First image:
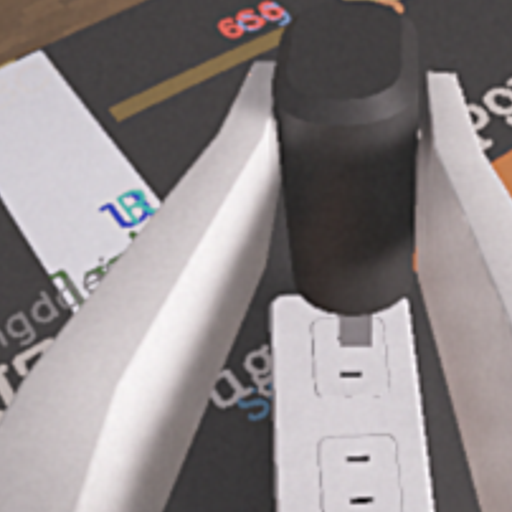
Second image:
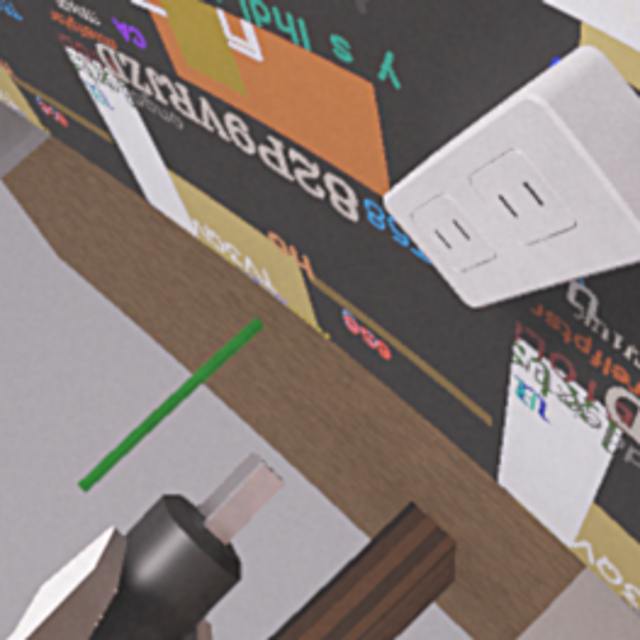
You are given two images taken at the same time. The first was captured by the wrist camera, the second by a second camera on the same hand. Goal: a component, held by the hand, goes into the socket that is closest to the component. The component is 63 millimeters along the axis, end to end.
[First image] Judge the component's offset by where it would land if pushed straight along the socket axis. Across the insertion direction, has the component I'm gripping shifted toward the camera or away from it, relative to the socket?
It has shifted toward the camera.
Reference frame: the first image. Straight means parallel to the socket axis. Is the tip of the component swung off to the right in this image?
Yes.
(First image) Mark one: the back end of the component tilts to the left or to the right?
left
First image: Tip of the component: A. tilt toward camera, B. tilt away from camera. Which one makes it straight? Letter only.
B
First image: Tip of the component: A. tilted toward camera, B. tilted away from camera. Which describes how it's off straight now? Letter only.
A
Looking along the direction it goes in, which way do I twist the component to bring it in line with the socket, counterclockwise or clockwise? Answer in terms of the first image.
Twist it 7° counterclockwise.
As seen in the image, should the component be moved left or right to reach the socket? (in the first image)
Right
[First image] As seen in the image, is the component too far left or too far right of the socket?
Too far left
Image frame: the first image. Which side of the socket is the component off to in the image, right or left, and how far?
Left, 5 mm
